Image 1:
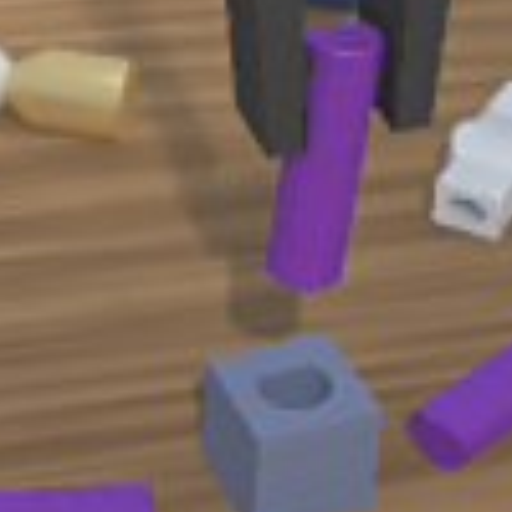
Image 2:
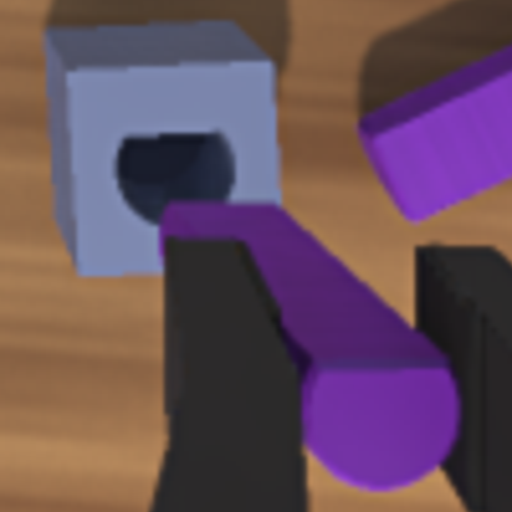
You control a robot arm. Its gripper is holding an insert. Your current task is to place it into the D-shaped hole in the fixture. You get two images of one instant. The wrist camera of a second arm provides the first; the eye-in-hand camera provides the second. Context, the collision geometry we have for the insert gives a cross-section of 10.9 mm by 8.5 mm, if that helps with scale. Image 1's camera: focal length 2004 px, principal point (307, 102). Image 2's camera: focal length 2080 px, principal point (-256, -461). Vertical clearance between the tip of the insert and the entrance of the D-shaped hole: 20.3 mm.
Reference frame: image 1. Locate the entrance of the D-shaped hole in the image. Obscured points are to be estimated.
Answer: (293, 384)
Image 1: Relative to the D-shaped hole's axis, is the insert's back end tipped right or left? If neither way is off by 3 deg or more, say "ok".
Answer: Right
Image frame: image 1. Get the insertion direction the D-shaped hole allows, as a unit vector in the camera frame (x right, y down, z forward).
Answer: [-0.07, 0.85, 0.52]
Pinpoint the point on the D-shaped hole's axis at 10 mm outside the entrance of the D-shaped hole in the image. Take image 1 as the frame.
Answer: (298, 329)
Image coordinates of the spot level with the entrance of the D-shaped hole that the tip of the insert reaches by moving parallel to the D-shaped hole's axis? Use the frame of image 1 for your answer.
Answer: (293, 385)
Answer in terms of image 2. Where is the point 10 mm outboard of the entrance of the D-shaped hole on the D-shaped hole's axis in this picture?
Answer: (196, 200)
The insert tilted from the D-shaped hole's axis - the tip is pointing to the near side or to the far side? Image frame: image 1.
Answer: Near side
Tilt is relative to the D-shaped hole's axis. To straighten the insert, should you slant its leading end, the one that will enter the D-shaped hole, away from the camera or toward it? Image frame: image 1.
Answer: away
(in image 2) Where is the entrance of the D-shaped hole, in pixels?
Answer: (175, 168)
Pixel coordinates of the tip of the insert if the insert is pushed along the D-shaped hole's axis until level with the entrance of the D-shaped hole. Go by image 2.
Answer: (175, 169)
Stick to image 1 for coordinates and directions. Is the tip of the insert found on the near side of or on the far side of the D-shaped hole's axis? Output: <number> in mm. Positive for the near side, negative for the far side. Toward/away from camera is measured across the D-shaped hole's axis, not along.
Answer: 0.1
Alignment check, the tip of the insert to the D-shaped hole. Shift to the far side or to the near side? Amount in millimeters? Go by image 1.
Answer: 0.1 mm to the far side
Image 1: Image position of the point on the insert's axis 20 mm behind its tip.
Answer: (324, 146)
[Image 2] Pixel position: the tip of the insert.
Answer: (220, 238)
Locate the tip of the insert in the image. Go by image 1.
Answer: (303, 270)
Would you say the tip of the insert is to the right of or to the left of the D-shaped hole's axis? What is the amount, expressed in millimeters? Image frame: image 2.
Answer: 0.0 mm
